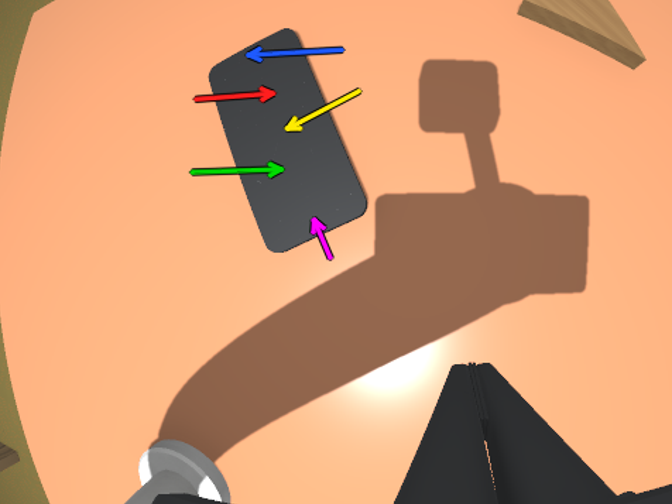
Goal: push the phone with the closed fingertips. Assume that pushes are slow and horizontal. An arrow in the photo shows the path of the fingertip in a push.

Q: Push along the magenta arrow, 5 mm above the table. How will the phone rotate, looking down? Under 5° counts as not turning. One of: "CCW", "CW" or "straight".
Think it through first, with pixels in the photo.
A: The push goes from (330, 257) to (314, 219).
In the photo, it goes mostly up.
The center of mass is at (279, 133).
The push's line passes through the center of mass.
Pushing up, through the center of mass, slides it with almost no turn.
Answer: straight
